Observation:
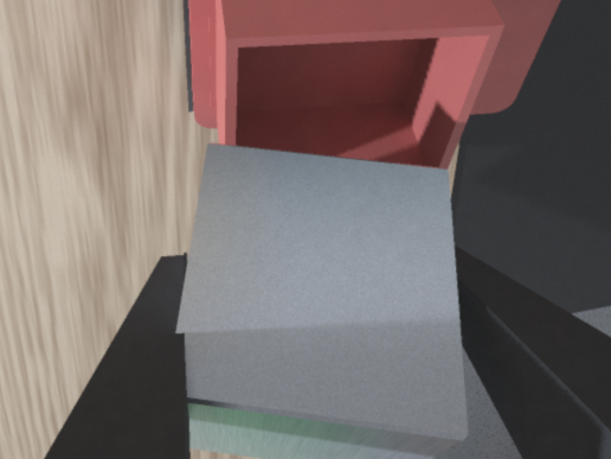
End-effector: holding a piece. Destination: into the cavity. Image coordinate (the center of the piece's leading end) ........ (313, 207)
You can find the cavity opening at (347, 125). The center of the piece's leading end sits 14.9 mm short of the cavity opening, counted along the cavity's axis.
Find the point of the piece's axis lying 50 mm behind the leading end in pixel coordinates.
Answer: (303, 394)

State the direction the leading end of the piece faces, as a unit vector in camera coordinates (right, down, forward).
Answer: [0.12, -0.80, 0.58]

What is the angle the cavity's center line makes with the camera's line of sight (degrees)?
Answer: 51 deg

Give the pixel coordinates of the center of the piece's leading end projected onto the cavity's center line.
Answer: (359, 167)

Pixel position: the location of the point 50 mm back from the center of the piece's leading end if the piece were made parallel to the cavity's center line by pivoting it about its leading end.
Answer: (349, 387)

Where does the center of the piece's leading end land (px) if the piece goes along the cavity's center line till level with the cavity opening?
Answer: (305, 165)

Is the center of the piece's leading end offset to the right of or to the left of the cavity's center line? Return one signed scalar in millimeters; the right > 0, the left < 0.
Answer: -15

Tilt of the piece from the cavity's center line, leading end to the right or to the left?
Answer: right

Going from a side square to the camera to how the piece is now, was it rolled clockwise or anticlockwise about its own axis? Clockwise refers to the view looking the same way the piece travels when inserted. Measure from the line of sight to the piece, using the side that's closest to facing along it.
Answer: clockwise

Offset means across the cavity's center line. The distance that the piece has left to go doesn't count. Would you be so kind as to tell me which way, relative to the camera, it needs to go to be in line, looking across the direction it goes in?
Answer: Toward the camera

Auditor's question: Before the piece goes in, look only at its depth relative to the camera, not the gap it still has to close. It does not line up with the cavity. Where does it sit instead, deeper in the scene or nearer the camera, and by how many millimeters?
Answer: Deeper in the scene, 14 mm

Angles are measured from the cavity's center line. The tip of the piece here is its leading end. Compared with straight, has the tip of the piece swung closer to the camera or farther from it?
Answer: closer

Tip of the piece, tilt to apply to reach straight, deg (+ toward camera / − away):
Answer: -5°
